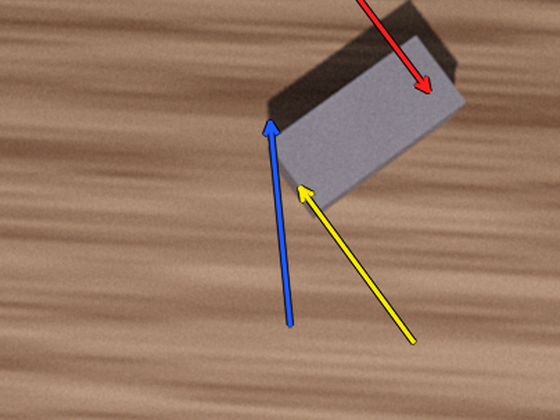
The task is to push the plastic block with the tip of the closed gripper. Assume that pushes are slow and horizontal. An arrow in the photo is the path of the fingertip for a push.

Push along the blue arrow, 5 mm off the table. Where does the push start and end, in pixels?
From [290, 324] to [270, 122]

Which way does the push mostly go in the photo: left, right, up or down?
up

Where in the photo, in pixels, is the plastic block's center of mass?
[362, 131]

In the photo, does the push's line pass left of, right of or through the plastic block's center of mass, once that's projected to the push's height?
Left of it

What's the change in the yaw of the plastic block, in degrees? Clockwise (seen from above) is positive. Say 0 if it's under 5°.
52
